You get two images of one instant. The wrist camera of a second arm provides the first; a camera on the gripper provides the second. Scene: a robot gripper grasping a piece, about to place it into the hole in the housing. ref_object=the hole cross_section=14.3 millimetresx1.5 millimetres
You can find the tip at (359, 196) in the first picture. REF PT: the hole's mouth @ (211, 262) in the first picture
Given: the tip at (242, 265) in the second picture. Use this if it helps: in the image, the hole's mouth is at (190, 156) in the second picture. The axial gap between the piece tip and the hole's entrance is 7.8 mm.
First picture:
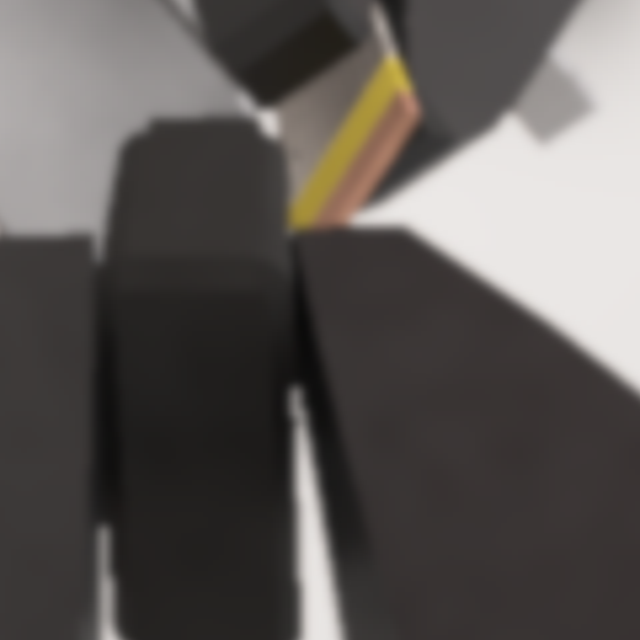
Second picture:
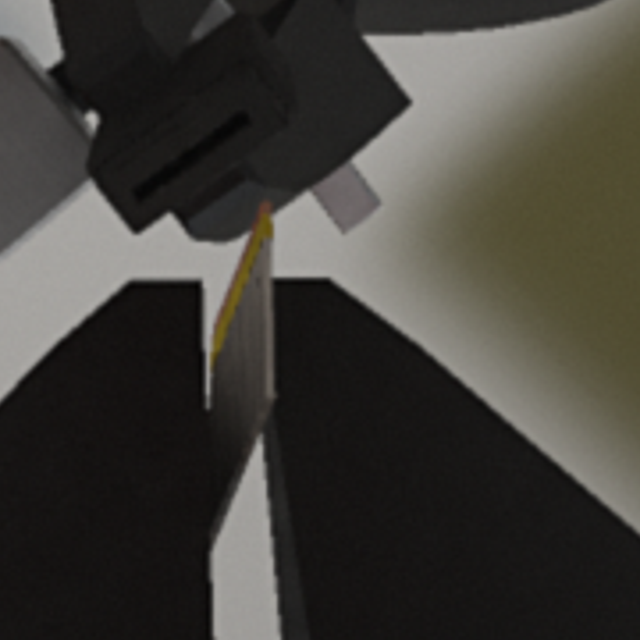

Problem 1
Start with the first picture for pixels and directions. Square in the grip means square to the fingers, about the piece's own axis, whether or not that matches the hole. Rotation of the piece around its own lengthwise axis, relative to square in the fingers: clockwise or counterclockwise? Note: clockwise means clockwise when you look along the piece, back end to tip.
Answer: Clockwise
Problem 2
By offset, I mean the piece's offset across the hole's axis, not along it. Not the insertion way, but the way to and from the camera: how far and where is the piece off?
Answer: 1.0 mm too close to the camera
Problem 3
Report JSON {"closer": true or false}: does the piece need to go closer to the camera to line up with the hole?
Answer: {"closer": false}
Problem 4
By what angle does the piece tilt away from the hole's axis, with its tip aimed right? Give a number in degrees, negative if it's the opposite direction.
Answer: 3.5
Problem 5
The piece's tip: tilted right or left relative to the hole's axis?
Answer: Right
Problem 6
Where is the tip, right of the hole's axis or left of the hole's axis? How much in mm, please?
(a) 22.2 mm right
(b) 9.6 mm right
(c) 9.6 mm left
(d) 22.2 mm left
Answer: b
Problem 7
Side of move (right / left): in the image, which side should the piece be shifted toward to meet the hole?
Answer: Left
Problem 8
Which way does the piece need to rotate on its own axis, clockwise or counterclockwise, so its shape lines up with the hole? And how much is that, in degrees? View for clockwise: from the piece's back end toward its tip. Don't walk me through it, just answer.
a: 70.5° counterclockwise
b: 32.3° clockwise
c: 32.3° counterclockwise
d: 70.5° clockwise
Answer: b
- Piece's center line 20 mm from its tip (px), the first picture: (330, 85)
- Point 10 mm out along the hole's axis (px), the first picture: (215, 195)
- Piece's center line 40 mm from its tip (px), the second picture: (233, 485)
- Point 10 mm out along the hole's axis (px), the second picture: (189, 191)
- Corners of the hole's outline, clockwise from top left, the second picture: (130, 191), (242, 110), (252, 122), (140, 202)
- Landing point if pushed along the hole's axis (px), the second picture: (240, 234)
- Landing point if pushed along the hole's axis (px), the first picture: (365, 249)
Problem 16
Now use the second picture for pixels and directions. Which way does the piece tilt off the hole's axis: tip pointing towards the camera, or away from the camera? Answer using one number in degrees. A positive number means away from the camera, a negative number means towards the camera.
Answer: 2.8
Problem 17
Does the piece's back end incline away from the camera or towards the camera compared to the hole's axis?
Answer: Towards
